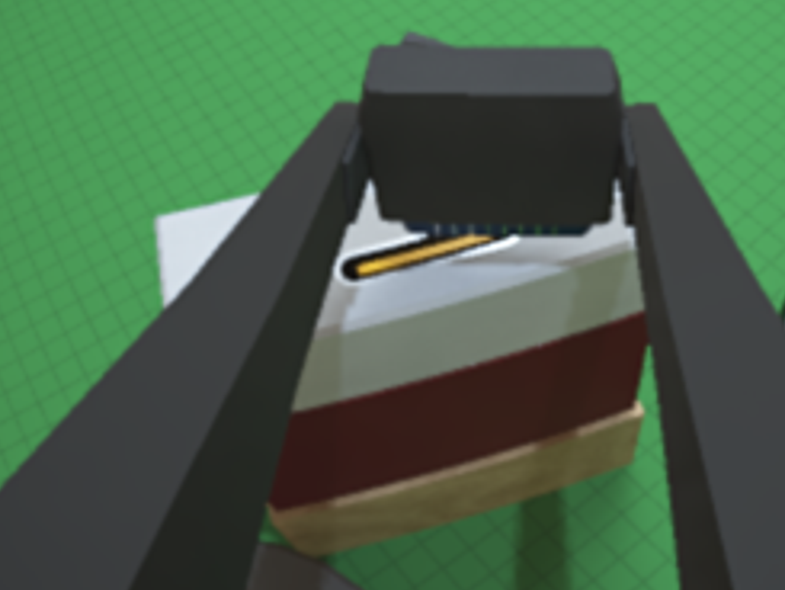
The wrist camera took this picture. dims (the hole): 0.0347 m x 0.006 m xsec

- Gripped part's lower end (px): (497,224)
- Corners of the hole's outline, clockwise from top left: (338,259), (509,213), (519,237), (344,284)
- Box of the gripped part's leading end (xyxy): [402, 209, 590, 238]
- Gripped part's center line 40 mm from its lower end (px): (489,71)
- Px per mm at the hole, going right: 5.3
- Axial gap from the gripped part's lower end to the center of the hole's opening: 7.8 mm
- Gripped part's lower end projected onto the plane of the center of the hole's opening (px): (498,248)
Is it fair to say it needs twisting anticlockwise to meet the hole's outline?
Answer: Yes
